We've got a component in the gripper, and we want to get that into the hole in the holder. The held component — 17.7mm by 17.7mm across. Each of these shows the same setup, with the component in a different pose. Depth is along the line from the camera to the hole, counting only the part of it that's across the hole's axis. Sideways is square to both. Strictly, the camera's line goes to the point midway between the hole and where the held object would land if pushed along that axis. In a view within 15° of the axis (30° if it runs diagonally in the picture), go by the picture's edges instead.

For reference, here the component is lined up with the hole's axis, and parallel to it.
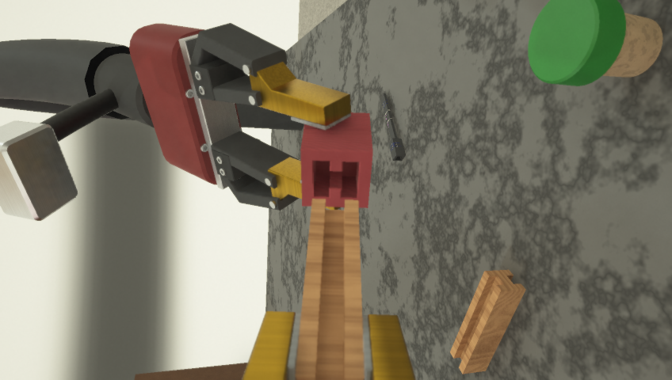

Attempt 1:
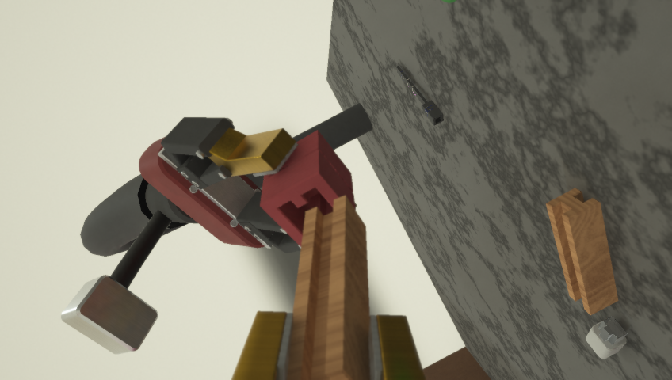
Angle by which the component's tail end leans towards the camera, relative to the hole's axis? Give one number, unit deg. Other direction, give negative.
2
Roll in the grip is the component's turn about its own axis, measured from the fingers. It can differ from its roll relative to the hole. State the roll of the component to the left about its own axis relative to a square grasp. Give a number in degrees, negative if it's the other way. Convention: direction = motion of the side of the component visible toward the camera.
30
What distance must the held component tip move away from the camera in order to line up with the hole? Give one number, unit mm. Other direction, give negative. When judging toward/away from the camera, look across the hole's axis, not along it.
8.9
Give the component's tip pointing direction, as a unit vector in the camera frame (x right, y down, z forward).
[0.03, -0.59, 0.80]

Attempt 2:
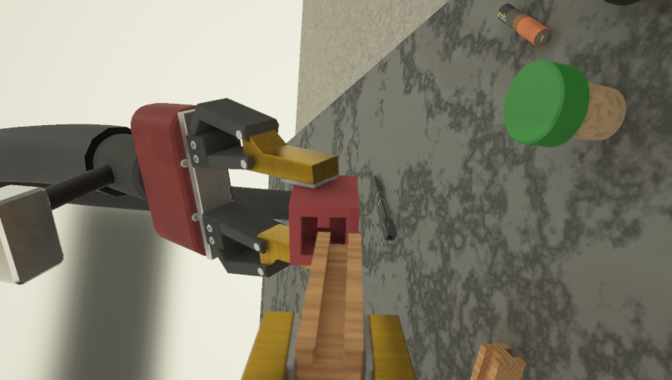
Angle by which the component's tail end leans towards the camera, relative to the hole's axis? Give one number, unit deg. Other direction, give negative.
6
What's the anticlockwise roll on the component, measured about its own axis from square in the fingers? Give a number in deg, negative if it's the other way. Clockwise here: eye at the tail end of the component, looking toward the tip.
0
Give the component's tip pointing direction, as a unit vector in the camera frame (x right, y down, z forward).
[0.04, -0.32, 0.95]

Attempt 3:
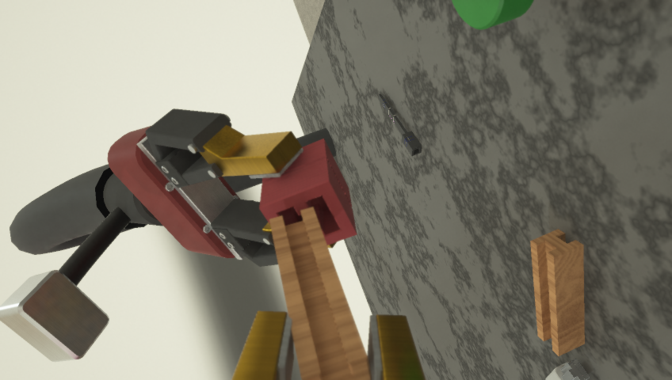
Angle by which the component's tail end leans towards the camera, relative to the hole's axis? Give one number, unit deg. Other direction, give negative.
4
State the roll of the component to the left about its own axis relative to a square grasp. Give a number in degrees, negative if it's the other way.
12
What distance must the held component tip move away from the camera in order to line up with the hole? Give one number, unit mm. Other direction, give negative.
0.1
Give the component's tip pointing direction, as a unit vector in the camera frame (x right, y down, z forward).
[-0.24, -0.50, 0.83]

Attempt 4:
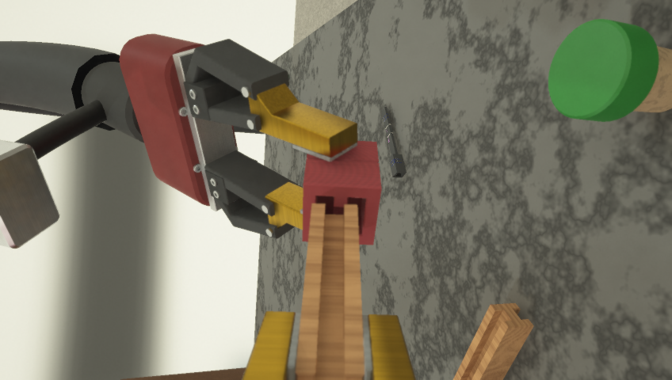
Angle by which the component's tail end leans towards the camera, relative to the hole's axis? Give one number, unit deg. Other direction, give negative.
3
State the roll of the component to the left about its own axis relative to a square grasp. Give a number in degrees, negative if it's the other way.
0
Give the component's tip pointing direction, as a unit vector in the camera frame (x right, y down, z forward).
[0.01, -0.57, 0.82]

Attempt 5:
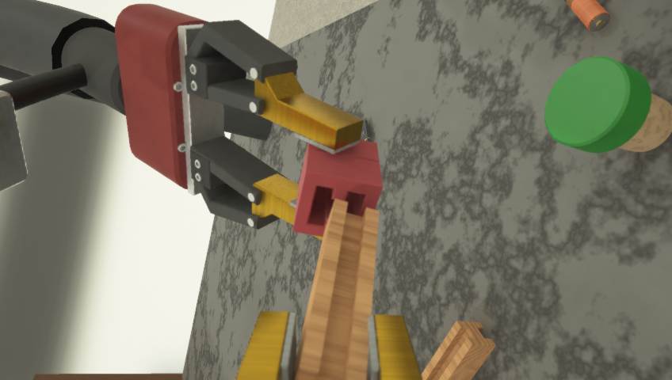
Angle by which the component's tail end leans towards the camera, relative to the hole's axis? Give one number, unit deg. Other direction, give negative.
0
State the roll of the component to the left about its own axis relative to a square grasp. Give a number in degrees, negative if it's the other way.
-13
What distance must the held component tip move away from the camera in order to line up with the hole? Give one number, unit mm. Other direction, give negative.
-2.8
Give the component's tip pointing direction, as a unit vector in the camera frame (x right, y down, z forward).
[0.12, -0.58, 0.81]

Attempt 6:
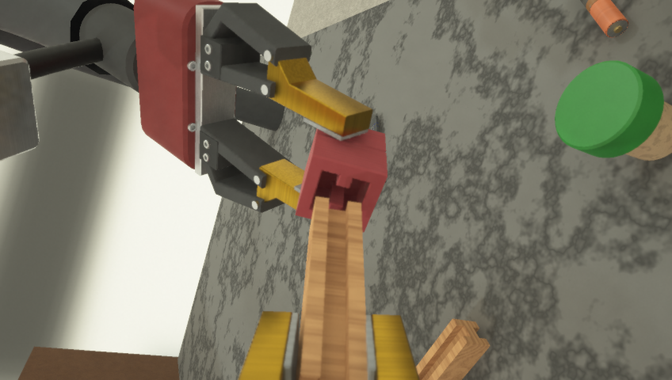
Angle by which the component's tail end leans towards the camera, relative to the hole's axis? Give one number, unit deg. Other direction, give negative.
-2
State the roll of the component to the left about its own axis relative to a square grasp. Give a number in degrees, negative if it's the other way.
-8
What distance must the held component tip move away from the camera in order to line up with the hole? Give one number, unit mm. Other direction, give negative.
-4.4
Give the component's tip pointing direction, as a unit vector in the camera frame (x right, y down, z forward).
[0.02, -0.61, 0.79]

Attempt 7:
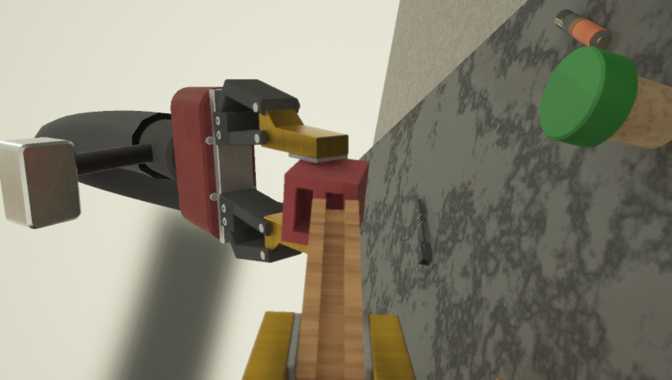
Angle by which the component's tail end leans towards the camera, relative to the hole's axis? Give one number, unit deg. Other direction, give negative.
-12
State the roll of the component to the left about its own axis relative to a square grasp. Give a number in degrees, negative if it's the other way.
-1
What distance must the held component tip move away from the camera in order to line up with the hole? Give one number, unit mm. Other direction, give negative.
5.0
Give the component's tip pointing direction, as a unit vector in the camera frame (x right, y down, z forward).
[0.02, -0.61, 0.79]
